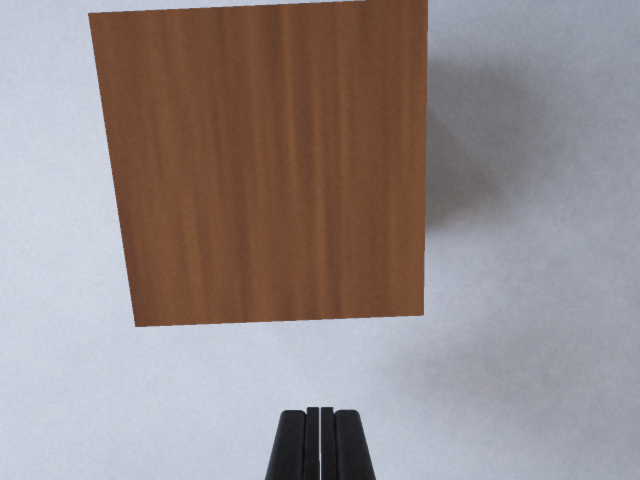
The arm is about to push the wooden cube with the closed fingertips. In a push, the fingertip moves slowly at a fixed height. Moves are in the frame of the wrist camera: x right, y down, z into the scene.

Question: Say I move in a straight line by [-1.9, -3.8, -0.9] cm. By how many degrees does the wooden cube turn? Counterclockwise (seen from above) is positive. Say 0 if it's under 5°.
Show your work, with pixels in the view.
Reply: The push goes from [320, 446] to [210, 252].
In the view, it goes mostly up.
The center of mass is at [281, 164]. Projected to the push's height, it's at [278, 167].
The push's line passes left of the center of mass.
Pushing up, left of the center of mass, turns it clockwise.
Answer: -18
